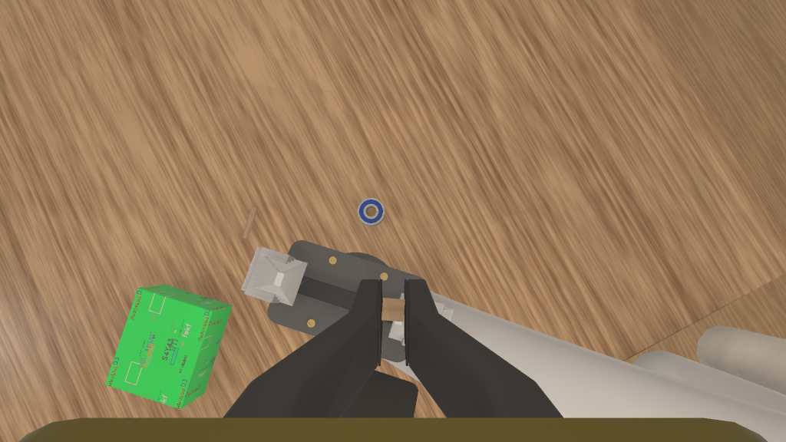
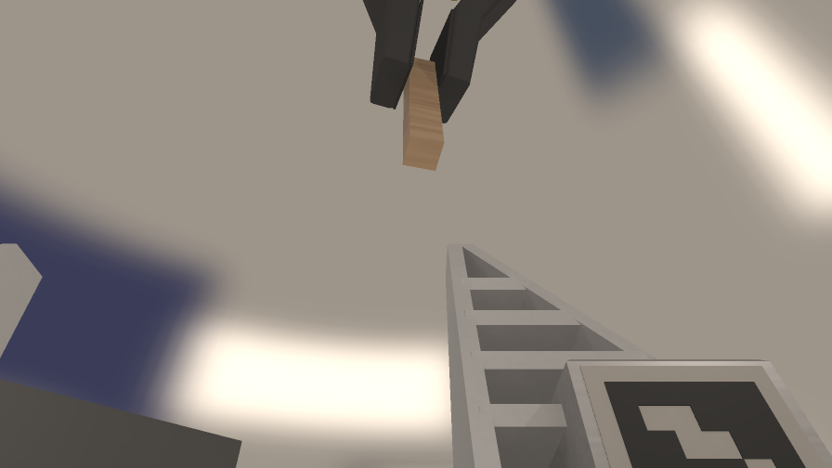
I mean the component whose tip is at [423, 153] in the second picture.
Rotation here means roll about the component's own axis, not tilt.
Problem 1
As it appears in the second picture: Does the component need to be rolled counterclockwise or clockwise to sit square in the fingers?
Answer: Clockwise
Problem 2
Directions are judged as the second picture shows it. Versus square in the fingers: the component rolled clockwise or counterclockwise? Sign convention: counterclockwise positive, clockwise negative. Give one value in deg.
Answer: +4
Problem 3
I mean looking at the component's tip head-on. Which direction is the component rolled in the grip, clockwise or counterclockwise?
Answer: Counterclockwise
